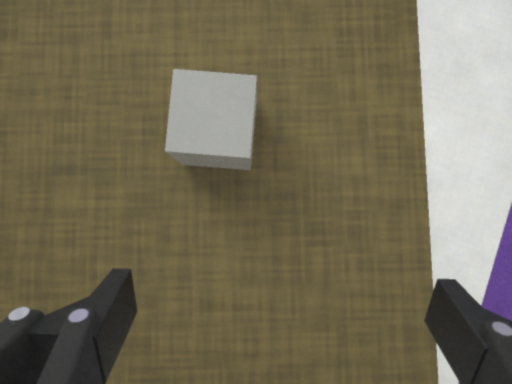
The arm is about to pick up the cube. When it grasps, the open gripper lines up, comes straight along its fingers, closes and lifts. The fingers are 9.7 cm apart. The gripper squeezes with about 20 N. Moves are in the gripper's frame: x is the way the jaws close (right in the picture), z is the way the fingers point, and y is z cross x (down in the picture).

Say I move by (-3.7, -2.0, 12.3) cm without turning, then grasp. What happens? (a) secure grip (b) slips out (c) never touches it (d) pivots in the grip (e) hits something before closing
a
